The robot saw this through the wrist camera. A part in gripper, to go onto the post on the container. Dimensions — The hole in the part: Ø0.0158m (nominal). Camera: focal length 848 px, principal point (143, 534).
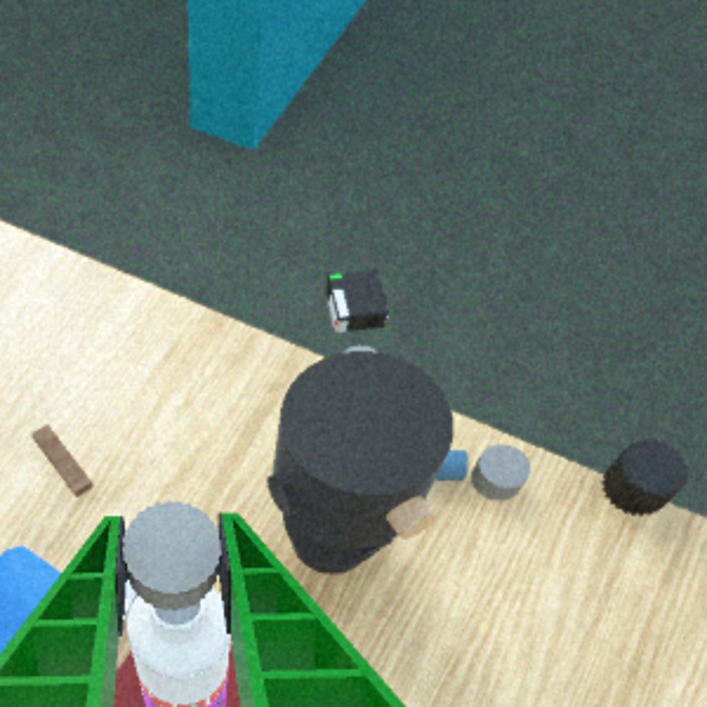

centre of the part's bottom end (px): (172, 565)
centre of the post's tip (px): (176, 602)
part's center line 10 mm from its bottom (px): (171, 549)
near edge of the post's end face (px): (179, 630)
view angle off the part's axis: 20 degrees
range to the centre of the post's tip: 20.9 cm
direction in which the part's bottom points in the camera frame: [0.04, 0.37, 0.93]
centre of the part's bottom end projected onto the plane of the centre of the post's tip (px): (175, 602)
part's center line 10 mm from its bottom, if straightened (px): (170, 546)
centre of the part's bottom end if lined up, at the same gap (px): (173, 566)

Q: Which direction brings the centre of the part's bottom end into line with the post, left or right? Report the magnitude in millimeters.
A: right, 0.3 mm

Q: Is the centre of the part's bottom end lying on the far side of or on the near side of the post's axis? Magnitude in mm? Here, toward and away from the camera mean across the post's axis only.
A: far side, 0.2 mm

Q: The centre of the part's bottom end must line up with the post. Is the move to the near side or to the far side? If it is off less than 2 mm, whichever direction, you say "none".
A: none

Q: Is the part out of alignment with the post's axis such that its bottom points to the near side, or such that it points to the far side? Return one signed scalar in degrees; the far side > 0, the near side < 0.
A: 4

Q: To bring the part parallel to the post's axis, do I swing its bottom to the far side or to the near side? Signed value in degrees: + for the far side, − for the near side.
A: -4
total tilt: 4 degrees
